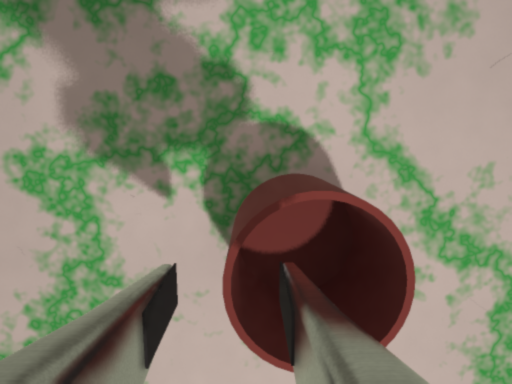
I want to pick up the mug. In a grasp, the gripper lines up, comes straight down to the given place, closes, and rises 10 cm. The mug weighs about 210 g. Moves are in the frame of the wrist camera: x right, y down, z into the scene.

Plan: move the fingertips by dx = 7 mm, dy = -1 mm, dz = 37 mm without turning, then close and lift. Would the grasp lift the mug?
Yes

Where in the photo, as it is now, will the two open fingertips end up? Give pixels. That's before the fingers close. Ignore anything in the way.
[206, 262] and [287, 261]

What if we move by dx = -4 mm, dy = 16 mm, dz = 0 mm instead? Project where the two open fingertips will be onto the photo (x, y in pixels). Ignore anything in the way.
[166, 322] and [269, 320]
